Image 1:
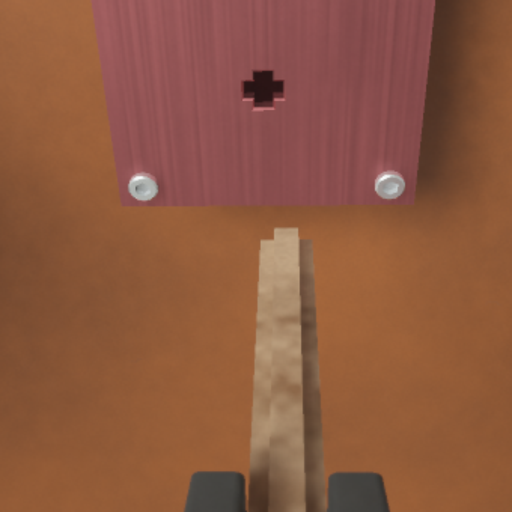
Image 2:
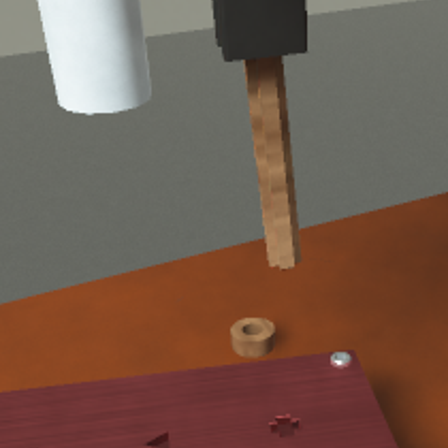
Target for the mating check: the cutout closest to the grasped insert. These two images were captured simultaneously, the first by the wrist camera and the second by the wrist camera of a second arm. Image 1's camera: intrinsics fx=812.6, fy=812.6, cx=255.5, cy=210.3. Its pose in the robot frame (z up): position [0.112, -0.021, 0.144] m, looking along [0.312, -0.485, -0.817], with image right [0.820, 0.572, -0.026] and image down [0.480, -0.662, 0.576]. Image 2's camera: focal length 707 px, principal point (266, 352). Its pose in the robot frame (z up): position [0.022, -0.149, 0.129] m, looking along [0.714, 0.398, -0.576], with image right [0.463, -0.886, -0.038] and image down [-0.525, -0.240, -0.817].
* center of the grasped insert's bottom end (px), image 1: (286, 248)
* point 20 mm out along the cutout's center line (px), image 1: (261, 142)
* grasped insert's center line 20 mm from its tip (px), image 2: (276, 183)

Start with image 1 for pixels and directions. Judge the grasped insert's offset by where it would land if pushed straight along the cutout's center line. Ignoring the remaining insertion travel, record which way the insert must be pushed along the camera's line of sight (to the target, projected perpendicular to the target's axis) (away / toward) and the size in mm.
Toward, 2 mm

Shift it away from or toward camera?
Toward

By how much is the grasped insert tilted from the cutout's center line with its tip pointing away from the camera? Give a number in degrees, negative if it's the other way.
4

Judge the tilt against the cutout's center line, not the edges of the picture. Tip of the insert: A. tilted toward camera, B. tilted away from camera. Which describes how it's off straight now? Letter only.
B
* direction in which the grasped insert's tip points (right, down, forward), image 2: [0.11, 0.80, 0.58]
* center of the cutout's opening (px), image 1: (263, 90)
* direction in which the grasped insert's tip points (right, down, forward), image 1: [0.03, -0.51, 0.86]
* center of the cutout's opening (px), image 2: (285, 425)
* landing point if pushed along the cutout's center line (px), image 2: (288, 415)
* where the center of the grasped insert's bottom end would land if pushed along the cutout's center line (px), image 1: (285, 98)
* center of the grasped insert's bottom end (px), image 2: (285, 262)

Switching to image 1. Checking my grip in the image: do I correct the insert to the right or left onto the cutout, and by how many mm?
Left, 4 mm

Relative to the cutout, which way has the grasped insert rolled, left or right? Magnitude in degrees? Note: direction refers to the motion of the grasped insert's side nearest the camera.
0°
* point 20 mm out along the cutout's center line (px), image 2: (283, 366)
